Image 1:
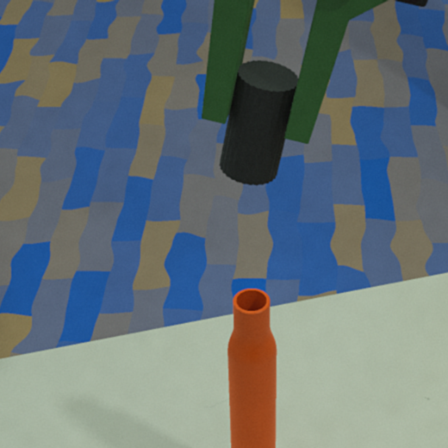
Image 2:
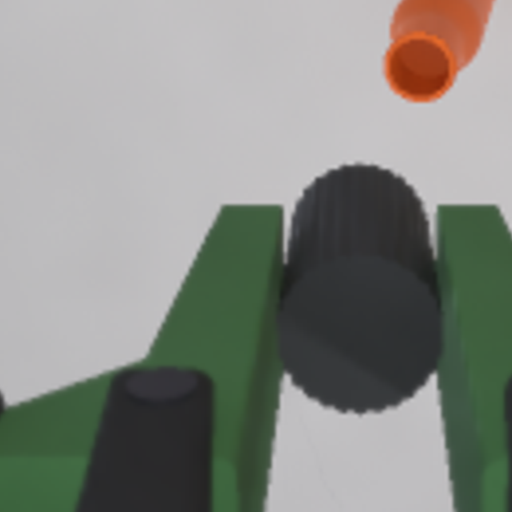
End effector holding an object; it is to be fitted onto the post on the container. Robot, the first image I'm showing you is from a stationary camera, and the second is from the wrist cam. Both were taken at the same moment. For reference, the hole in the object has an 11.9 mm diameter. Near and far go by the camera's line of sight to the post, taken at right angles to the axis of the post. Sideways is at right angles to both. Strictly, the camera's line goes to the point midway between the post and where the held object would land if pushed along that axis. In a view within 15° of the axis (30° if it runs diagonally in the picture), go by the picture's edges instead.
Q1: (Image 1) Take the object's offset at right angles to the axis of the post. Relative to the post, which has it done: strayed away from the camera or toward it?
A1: toward
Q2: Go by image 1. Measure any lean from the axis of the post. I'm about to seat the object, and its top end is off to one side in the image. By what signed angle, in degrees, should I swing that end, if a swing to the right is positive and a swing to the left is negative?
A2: -11°
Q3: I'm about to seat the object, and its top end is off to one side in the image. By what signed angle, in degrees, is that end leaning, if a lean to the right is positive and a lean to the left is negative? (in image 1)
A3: 11°
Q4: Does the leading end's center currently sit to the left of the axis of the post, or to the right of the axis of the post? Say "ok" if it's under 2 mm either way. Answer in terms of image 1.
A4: ok
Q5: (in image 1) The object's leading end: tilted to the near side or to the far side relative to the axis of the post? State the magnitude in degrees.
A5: near side, 3 degrees
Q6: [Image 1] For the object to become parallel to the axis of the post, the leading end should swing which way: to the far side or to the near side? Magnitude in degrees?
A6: far side, 3 degrees
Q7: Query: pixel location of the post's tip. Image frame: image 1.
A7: [251, 300]
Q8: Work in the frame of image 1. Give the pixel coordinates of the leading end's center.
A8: [248, 168]
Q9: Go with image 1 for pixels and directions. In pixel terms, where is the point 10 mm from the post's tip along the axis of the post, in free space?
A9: [251, 275]
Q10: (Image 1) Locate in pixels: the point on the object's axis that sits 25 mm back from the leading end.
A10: [266, 86]
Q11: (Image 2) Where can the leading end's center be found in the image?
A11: [359, 229]
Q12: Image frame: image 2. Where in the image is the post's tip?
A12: [419, 68]
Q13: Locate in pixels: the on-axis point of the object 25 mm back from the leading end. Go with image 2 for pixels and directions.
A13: [359, 321]
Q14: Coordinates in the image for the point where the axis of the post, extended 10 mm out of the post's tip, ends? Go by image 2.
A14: [410, 88]
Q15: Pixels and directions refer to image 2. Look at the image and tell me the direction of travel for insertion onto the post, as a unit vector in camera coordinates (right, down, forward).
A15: [0.19, -0.26, 0.95]
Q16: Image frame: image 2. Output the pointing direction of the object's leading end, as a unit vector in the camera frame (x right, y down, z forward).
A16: [0.01, -0.18, 0.98]
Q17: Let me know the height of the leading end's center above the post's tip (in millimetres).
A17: 51.6 mm
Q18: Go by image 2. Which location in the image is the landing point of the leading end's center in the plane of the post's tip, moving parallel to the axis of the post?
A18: [420, 88]
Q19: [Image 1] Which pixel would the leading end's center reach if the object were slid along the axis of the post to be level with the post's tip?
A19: [250, 308]
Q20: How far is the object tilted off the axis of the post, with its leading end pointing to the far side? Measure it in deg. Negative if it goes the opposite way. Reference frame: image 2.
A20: +8
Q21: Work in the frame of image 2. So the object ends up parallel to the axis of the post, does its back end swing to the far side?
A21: yes
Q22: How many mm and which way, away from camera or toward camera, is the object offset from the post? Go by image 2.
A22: 3.0 mm away from the camera.
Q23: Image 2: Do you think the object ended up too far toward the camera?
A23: No
